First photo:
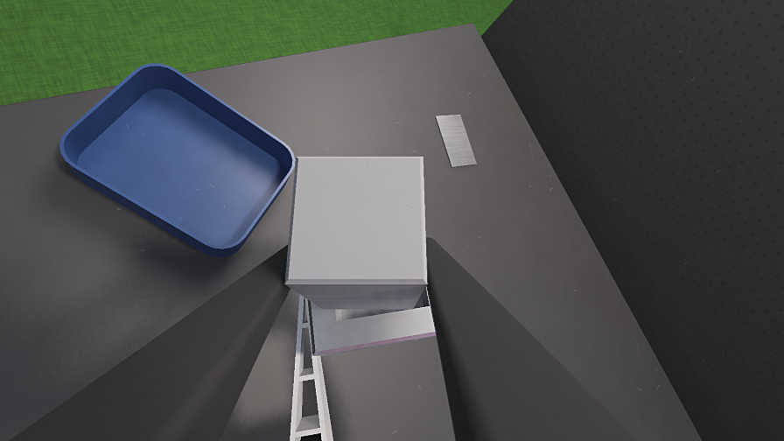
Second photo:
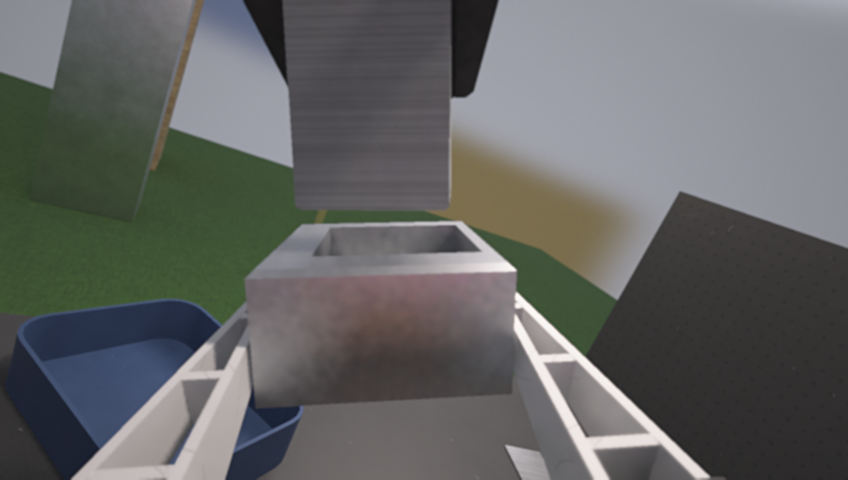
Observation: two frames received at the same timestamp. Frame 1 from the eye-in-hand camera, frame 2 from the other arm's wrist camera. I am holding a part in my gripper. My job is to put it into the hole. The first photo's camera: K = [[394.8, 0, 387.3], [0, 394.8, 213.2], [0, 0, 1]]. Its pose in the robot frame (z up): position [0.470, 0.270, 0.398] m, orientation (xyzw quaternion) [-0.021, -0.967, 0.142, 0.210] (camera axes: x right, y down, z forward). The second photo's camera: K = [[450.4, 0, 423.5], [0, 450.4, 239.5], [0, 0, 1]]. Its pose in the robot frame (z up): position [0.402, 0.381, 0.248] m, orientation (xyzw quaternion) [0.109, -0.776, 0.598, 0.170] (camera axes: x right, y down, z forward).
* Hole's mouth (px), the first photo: [376, 267]
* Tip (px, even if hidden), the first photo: [368, 265]
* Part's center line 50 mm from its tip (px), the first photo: [362, 236]
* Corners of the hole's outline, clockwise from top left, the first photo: [326, 231], [412, 218], [429, 306], [336, 321]
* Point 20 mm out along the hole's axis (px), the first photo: [375, 258]
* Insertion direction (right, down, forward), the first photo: [0.00, 0.33, 0.94]
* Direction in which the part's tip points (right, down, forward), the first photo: [0.00, 0.33, 0.94]
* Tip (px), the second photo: [383, 202]
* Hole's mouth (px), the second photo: [395, 238]
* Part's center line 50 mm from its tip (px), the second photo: [379, 30]
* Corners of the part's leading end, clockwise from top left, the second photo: [301, 210], [337, 195], [447, 195], [444, 210]
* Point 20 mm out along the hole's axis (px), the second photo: [394, 174]
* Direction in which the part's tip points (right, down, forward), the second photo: [0.01, 0.98, 0.20]
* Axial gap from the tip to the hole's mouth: 11.7 mm
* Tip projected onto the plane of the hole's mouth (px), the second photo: [384, 238]
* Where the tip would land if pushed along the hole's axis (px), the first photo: [369, 270]
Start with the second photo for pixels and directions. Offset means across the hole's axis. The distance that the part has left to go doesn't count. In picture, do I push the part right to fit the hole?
Yes
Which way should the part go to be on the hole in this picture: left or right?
right
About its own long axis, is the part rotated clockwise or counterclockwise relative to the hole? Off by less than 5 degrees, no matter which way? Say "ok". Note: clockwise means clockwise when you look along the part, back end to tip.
Clockwise
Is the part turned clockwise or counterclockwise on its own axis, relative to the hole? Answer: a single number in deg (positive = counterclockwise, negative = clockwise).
-9.1
